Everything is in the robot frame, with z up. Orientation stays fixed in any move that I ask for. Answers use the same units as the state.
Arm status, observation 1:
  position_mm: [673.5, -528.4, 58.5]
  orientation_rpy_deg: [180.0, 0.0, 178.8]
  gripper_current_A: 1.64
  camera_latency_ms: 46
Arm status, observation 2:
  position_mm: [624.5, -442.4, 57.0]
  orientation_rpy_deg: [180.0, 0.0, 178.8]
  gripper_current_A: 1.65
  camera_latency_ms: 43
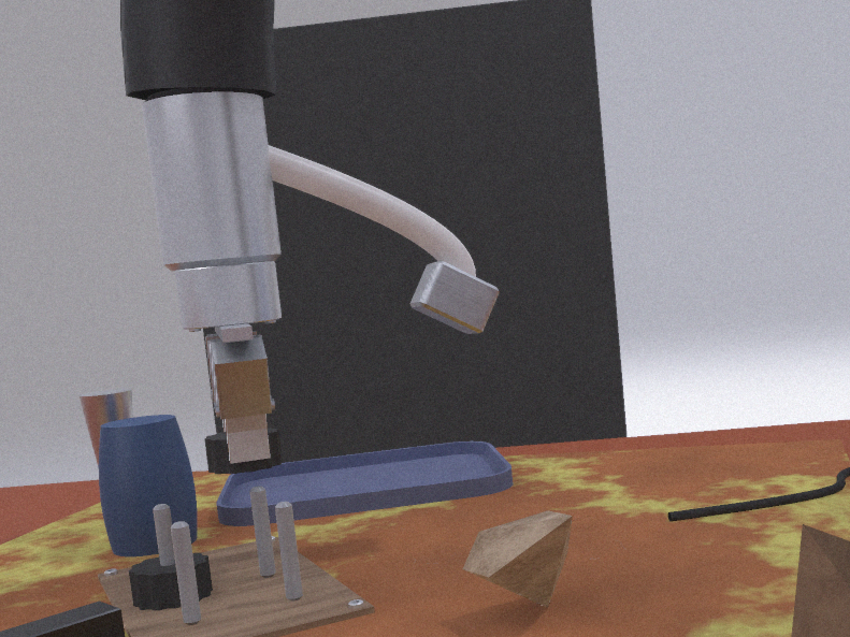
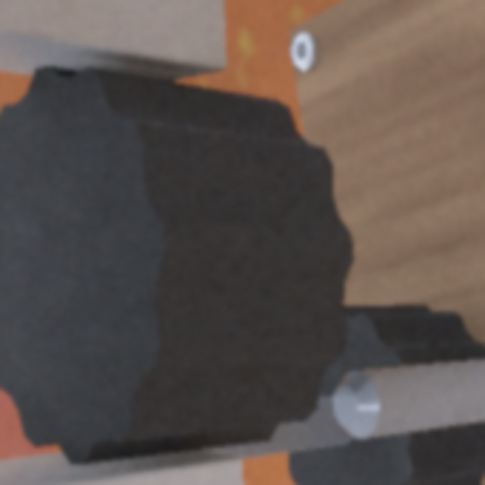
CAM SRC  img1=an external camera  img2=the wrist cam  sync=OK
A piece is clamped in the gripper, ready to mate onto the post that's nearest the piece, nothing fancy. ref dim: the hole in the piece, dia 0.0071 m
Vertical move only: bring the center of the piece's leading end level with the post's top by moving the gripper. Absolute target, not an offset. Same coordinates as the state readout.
[624.5, -442.4, 49.7]
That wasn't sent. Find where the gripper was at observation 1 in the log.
[673.5, -528.4, 58.5]
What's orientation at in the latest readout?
[180.0, 0.0, 178.8]
